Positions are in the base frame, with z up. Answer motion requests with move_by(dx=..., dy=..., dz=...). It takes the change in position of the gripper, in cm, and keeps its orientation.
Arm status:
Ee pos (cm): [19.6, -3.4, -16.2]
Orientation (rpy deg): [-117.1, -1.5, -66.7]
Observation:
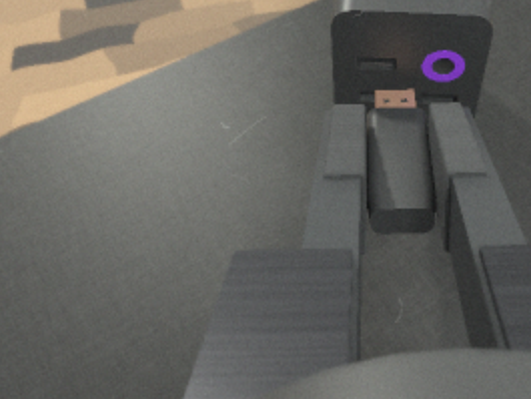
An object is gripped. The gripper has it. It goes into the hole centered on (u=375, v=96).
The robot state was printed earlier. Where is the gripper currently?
[19.6, -3.4, -16.2]
